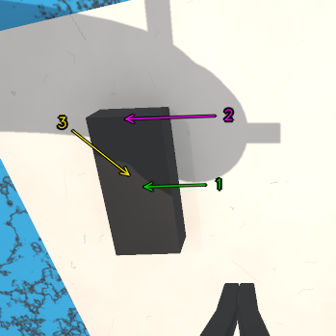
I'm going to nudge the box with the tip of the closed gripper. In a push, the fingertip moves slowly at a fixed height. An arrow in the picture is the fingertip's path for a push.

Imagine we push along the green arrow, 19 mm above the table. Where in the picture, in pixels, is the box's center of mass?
[141, 183]

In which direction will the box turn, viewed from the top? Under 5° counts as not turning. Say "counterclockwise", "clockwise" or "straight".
straight
